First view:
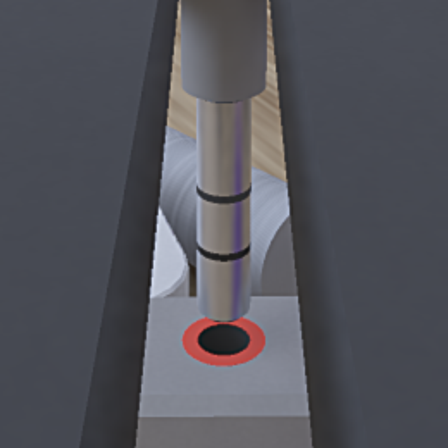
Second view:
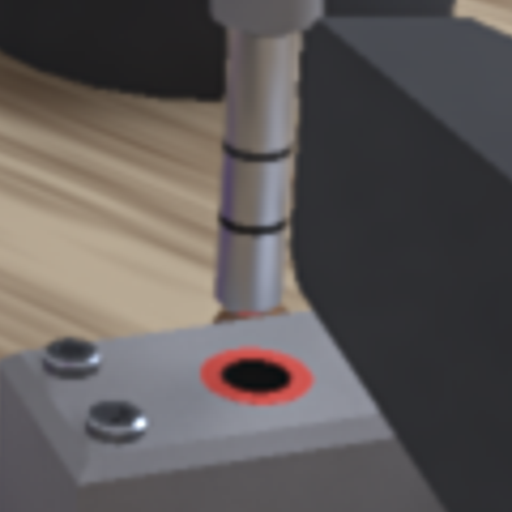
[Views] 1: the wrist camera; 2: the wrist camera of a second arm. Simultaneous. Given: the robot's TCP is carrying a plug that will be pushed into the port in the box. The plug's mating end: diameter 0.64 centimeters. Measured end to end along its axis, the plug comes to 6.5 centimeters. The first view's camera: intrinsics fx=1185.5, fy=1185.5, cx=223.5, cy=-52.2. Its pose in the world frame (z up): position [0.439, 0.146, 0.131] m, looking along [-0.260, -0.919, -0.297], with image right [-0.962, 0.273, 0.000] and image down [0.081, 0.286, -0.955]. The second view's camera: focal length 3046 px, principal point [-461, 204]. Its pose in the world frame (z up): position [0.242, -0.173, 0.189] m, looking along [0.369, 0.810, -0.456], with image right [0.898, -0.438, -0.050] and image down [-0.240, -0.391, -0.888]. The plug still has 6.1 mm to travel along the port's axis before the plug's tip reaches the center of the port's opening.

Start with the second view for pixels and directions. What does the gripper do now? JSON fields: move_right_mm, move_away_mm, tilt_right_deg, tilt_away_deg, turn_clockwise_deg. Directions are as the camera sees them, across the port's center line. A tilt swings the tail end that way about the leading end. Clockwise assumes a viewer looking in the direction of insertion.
{"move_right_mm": 1.3, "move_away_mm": -2.8, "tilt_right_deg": 0, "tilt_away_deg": 0, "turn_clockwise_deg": 0}
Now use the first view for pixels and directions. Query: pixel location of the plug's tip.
[223, 312]
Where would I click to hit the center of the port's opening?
[223, 339]
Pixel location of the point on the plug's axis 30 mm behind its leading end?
[223, 84]
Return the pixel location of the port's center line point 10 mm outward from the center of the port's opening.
[223, 269]
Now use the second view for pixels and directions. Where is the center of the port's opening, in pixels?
[256, 376]
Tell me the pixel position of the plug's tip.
[247, 304]
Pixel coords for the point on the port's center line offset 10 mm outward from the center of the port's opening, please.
[262, 283]
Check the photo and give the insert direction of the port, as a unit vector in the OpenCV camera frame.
[0.05, 0.89, 0.46]
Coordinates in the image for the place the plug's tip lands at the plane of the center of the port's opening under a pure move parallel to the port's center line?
[243, 360]
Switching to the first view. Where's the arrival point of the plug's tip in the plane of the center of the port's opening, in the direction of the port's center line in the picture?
[223, 355]
